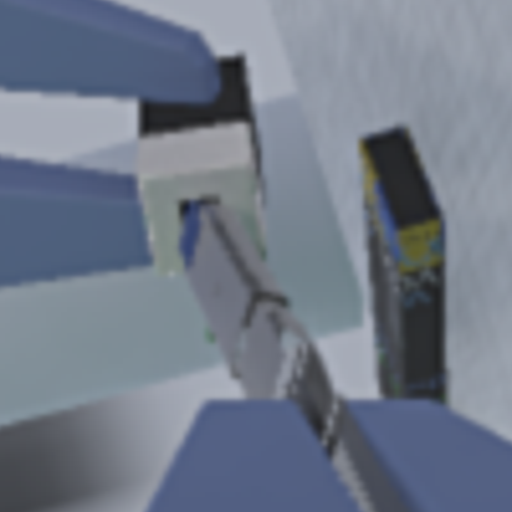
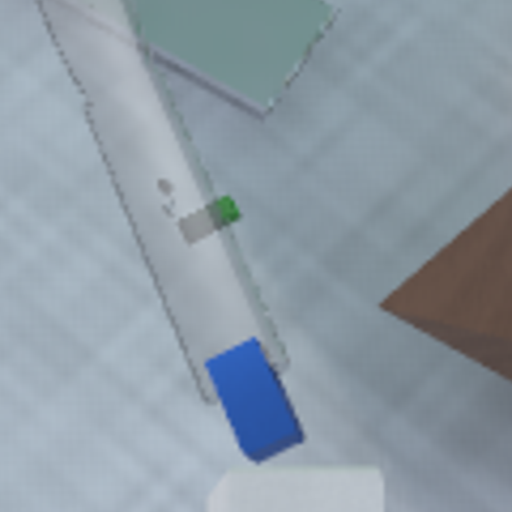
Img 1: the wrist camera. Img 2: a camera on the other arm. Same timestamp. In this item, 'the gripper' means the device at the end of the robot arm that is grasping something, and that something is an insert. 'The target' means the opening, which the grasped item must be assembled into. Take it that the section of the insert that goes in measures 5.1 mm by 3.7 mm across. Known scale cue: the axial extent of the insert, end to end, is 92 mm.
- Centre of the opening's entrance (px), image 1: x=202, y=221
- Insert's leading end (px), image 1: x=200, y=226
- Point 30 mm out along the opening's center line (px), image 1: x=205, y=402
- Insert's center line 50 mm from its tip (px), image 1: x=281, y=378
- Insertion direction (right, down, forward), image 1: [0.10, -0.59, 0.80]
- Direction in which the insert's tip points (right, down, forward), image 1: [0.00, -0.28, 0.96]
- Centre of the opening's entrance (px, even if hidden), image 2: x=291, y=480
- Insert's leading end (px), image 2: x=275, y=448
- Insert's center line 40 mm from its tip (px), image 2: x=119, y=84
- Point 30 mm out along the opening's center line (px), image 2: x=281, y=159
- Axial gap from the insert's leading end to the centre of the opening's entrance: 2.9 mm
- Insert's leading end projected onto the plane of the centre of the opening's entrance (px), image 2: x=276, y=480
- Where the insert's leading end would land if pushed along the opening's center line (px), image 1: x=200, y=211

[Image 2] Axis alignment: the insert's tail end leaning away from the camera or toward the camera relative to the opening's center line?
Away

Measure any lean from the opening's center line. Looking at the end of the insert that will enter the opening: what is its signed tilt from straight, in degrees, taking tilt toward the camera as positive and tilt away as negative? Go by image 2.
7°

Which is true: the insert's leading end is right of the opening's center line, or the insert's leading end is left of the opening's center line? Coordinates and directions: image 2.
Left

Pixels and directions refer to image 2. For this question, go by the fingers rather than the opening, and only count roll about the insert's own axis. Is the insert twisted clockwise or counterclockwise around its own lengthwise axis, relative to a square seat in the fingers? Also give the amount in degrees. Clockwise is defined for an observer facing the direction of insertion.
Clockwise, 13 degrees

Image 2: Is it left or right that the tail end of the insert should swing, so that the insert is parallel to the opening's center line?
Right

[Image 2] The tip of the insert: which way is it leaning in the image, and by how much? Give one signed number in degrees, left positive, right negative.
-20°

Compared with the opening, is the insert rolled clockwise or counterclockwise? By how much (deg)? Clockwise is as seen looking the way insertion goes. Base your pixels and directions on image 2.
Clockwise, 25 degrees

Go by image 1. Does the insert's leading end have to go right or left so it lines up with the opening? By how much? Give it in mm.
Right, 0.2 mm
